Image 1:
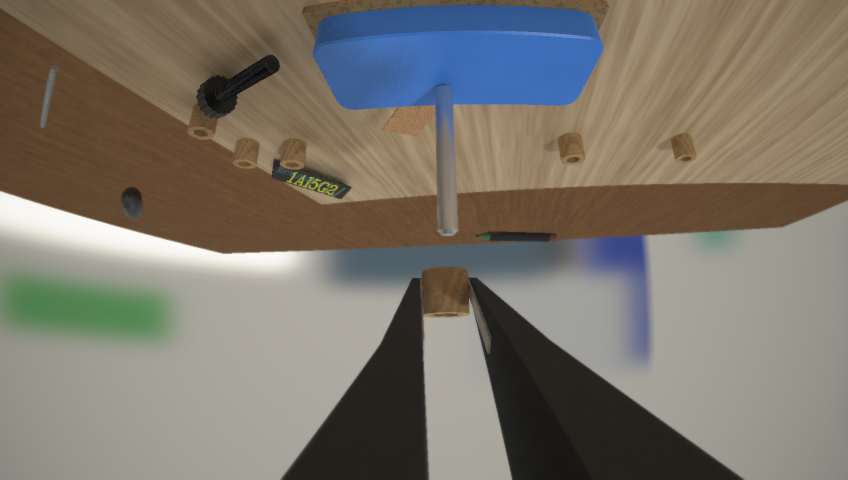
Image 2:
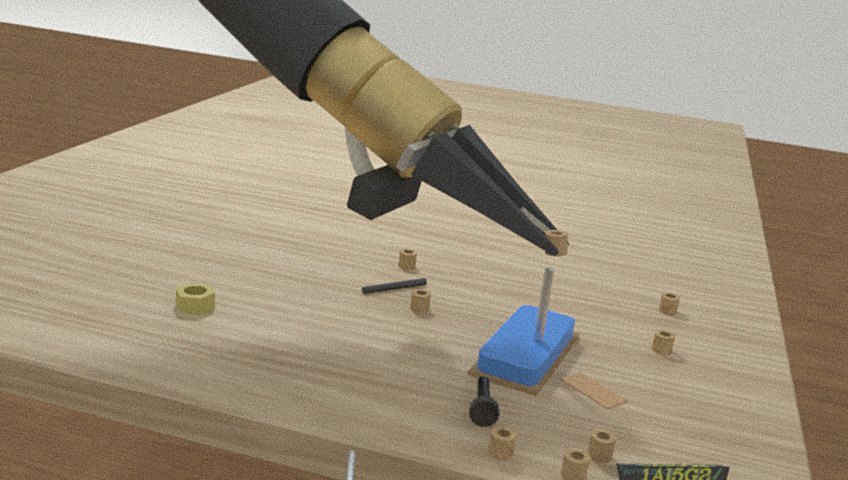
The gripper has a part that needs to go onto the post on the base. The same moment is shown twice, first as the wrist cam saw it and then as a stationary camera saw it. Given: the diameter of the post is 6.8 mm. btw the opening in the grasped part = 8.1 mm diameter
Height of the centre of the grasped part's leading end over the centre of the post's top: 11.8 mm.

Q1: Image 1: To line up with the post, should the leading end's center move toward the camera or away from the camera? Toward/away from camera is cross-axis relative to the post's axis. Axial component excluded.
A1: toward

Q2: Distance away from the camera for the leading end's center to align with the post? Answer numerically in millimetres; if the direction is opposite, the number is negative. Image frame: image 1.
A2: -3

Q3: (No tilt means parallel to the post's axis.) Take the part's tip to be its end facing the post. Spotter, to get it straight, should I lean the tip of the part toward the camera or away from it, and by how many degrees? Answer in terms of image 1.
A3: Toward the camera, 7.3°

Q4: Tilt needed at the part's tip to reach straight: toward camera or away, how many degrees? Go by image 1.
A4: Toward, 7.3°

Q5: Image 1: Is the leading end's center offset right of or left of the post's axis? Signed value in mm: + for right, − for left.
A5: -1
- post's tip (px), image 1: (447, 234)
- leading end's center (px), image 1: (444, 271)
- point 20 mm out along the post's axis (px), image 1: (448, 296)
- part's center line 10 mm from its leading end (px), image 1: (445, 301)
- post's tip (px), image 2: (549, 267)
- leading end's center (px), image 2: (556, 253)
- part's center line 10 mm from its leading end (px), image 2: (556, 239)
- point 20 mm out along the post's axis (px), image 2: (554, 240)
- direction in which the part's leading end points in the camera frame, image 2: [0.01, 0.96, 0.29]
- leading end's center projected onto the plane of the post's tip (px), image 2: (553, 269)
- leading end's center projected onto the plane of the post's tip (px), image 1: (444, 236)
